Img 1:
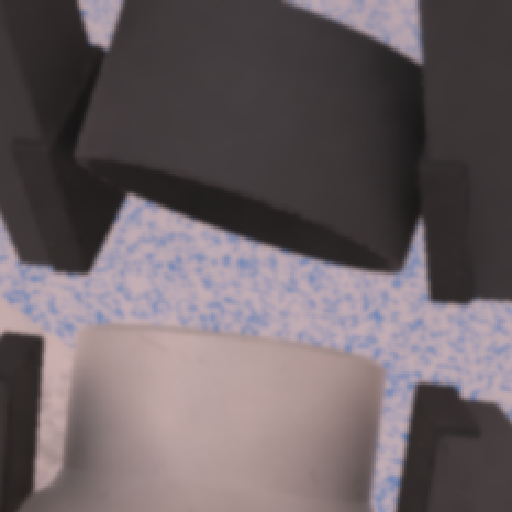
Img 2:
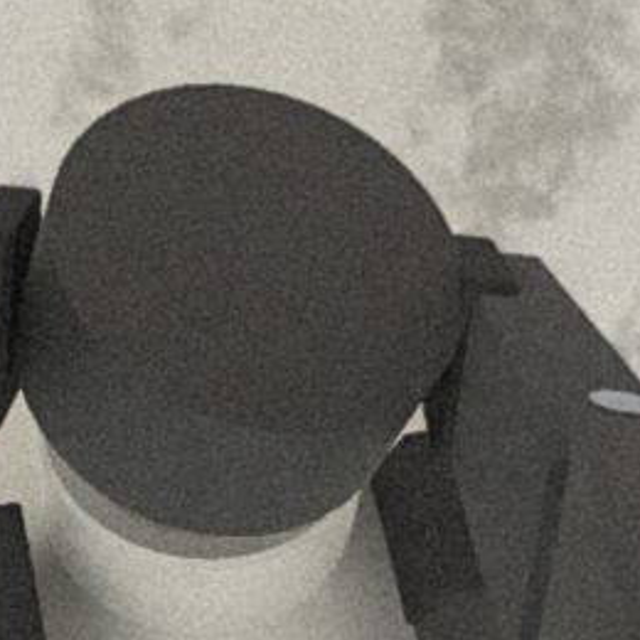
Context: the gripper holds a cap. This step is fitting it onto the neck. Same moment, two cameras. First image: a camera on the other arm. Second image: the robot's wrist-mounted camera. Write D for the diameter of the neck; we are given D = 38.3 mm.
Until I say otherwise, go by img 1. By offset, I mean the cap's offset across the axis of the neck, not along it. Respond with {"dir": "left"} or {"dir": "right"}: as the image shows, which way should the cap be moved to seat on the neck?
{"dir": "right"}

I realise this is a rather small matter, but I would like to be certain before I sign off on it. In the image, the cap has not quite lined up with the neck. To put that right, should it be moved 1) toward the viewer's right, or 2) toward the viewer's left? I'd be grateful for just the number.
1

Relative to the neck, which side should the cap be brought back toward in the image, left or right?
Right

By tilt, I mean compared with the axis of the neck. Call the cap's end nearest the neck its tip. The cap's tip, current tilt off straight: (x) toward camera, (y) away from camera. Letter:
y

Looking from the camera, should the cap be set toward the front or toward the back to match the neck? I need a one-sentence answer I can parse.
It should be set toward the back.

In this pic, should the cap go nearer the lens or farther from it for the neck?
Farther

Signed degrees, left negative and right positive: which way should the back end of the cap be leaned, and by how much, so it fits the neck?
-12°
